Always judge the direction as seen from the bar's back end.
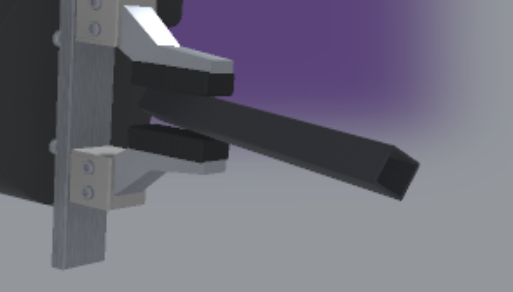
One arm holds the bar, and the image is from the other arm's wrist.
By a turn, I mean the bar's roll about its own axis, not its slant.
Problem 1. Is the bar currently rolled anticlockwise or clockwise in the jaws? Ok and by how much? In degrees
anticlockwise, 27 degrees
